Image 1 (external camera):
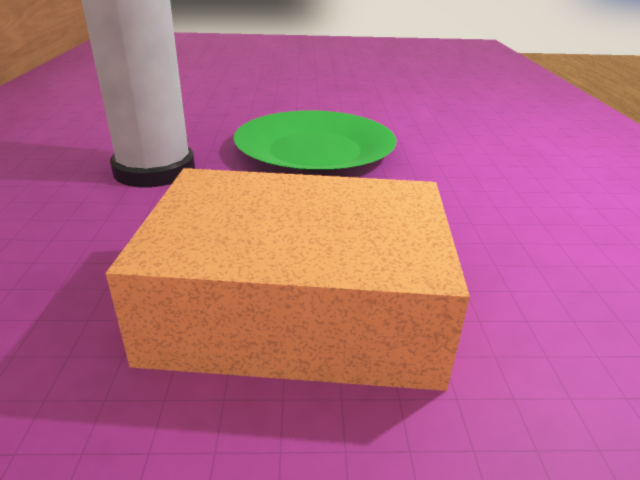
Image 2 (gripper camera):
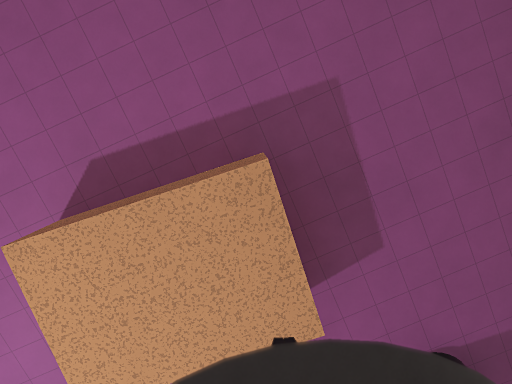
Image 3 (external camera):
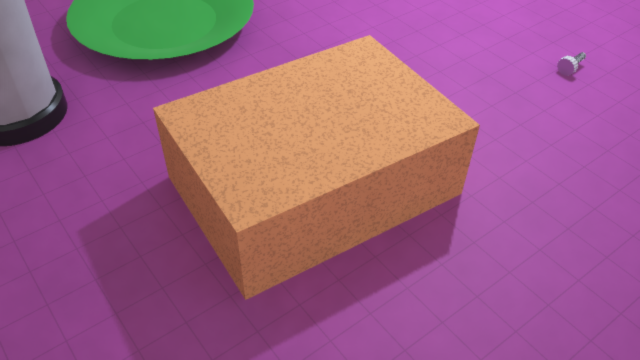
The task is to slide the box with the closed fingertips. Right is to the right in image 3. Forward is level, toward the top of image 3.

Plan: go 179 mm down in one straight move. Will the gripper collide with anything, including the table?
Yes.
